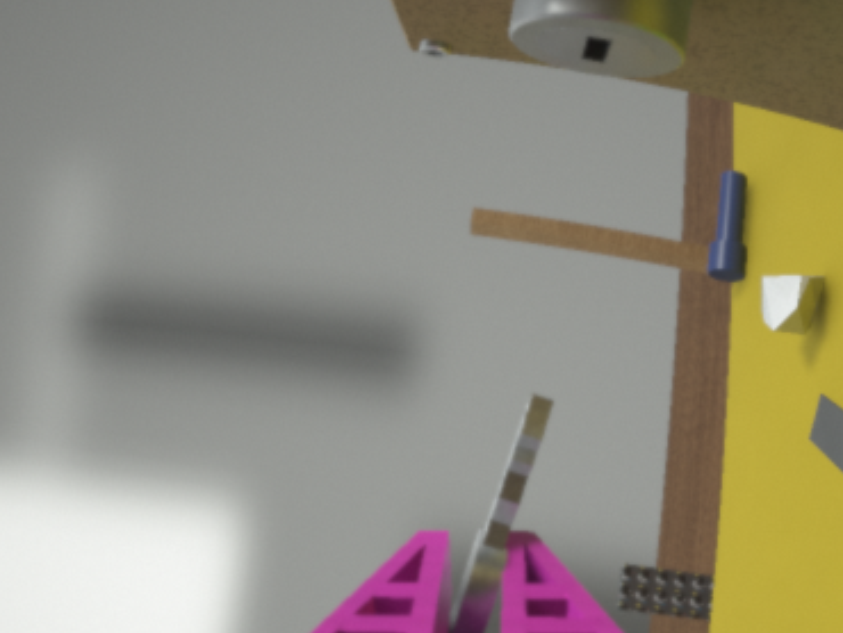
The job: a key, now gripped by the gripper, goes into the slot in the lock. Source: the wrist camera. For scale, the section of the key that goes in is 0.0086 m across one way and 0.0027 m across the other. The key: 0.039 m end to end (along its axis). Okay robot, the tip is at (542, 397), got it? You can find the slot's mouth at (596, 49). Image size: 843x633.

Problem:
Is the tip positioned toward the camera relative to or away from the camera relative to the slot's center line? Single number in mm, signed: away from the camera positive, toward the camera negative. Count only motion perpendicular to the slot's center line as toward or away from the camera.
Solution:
2.1

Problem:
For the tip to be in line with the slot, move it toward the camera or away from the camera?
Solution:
Toward

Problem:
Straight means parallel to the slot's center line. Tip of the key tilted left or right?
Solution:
Right
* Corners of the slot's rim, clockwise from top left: (587, 35), (612, 40), (604, 62), (581, 58)
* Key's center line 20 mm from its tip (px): (491, 545)
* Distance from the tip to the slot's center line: 2.1 mm
